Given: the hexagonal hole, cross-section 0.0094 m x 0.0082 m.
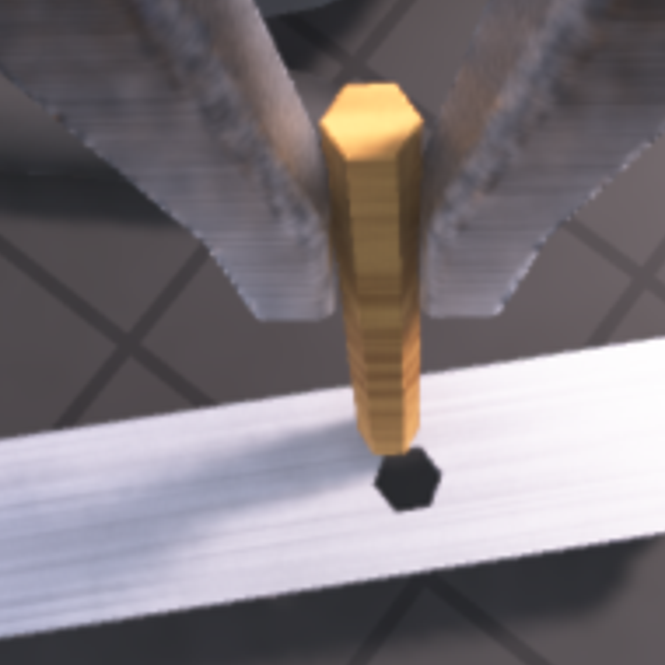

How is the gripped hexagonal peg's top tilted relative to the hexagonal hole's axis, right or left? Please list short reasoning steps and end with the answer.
Lower end at [388, 428]
50 mm back along its center line: [378, 261]
If it were straight, that would be at [399, 386]
The difference has a component of 19.7 px left
At about 10.54 px/mm, that's 19.7 / 10.54 = 1.9 mm
Its top leans asin(1.9 / 50) = 2° that way, so its lower end points right
=> left
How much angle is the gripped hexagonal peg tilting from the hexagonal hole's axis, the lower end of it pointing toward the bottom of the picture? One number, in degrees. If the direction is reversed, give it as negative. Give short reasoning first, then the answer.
Lower end at [388, 428]
50 mm back along its center line: [378, 261]
If it were straight, that would be at [399, 386]
The difference has a component of 128.3 px toward the top of the picture
At about 10.42 px/mm, that's 128.3 / 10.42 = 12.3 mm
Its top leans asin(12.3 / 50) = 14° that way, so its lower end points toward the bottom of the picture
=> 14
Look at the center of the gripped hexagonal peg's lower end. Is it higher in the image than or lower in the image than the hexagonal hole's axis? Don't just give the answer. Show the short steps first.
Lower end at [388, 428], hexagonal hole at [408, 479]
Gap along the axis ≈ 4.1 mm
Pushed straight in, it lands at [388, 431]
Its miss has a component of 48.0 px toward the top of the picture
Scale that way ≈ 7.64 px/mm
Offset = 48.0 / 7.64 = 6.3 mm
=> higher
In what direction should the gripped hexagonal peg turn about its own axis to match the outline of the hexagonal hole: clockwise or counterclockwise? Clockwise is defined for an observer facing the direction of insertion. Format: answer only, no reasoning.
counterclockwise
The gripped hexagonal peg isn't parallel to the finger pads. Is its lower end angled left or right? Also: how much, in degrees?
right, 1°
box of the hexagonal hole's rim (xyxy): [374, 446, 442, 512]
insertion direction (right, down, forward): [0.00, 0.19, 0.98]
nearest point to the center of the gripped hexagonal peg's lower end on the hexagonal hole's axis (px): [409, 477]
